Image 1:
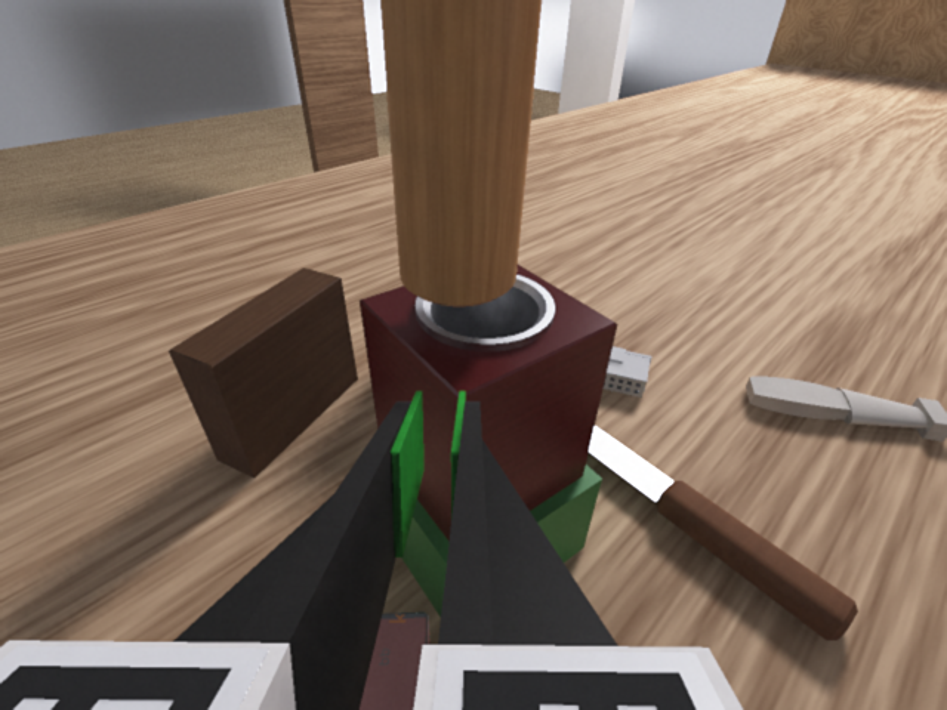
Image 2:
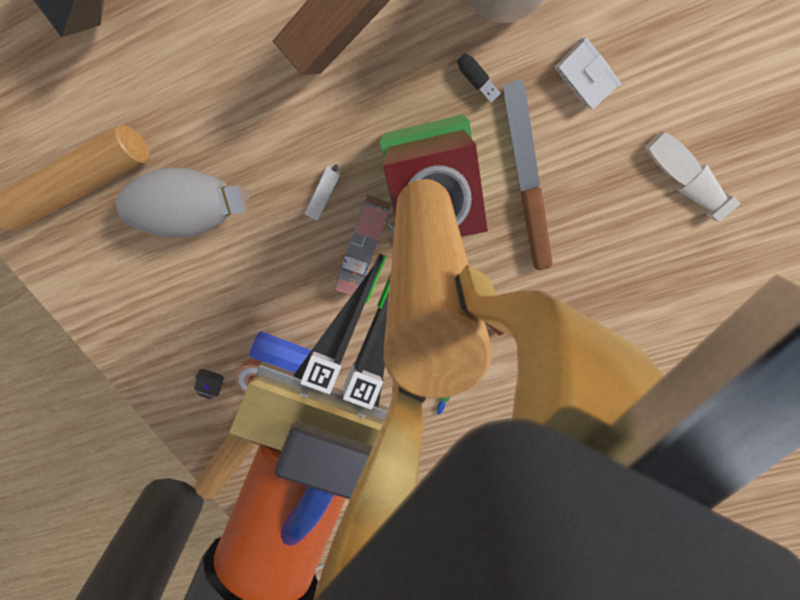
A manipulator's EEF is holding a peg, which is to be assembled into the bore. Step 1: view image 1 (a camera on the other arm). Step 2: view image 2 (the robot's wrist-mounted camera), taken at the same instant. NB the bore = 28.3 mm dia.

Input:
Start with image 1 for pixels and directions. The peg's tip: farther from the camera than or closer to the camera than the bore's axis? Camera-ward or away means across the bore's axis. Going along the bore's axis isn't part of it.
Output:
closer
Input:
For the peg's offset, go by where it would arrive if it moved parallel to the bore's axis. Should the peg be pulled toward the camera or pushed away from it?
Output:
pushed
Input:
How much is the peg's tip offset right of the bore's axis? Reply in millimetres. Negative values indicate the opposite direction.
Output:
-7
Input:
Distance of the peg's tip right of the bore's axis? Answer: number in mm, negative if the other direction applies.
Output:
-7
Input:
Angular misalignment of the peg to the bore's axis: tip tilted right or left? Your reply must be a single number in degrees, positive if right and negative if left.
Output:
-1
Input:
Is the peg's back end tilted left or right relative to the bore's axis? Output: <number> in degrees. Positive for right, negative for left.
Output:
1
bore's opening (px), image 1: [485, 302]
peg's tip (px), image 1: [458, 278]
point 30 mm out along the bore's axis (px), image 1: [488, 186]
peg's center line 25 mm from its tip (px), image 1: [459, 173]
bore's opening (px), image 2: [437, 200]
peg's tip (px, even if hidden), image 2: [423, 205]
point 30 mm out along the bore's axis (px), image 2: [440, 218]
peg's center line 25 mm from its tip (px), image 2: [425, 222]
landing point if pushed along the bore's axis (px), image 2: [423, 201]
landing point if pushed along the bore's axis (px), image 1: [458, 309]
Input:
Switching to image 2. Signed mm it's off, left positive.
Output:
7 mm
